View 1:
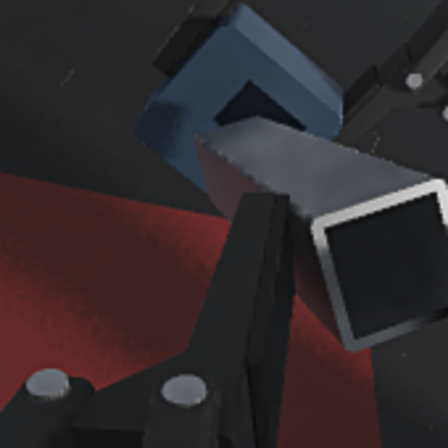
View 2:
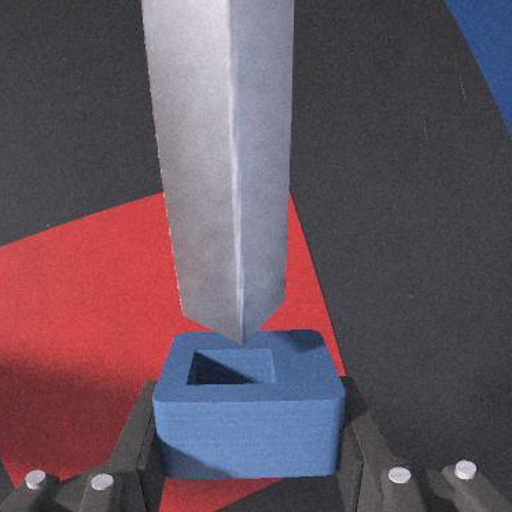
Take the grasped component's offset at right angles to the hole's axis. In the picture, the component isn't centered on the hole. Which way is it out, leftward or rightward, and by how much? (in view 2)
Rightward, 1.0 mm
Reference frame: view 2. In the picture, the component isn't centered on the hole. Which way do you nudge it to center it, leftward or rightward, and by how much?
Leftward, 1.0 mm
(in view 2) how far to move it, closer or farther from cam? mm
closer, 3.9 mm
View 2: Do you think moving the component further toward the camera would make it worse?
No
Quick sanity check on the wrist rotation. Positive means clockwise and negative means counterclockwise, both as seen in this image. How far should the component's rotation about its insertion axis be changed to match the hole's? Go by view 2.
-35°
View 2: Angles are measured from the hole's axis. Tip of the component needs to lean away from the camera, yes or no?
No
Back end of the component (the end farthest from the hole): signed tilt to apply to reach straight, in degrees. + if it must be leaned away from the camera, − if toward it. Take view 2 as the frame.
26°
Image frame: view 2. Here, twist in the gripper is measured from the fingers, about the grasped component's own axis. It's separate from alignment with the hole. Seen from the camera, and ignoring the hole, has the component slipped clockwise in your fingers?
No
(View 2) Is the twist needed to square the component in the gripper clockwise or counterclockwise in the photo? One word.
clockwise
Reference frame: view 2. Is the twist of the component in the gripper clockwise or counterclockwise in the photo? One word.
counterclockwise
